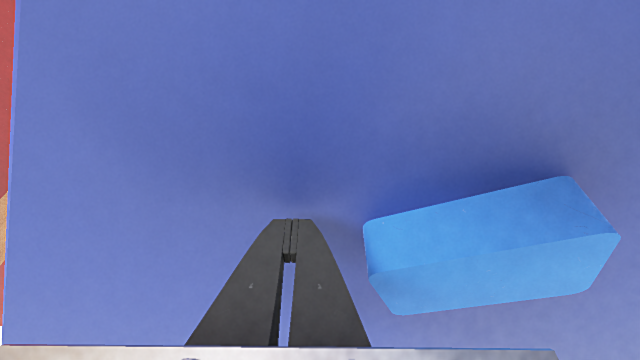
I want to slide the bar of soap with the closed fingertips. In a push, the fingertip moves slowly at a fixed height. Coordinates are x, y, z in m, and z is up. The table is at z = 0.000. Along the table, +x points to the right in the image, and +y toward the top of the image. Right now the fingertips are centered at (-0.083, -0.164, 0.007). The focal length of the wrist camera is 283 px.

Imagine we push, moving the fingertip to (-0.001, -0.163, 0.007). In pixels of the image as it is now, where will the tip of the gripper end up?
(514, 222)

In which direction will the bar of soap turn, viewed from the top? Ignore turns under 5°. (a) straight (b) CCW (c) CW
c

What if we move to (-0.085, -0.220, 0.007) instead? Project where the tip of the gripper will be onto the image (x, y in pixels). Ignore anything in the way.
(296, 284)

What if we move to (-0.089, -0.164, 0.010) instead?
(276, 229)

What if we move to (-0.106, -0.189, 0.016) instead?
(242, 274)

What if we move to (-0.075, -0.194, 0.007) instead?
(316, 261)
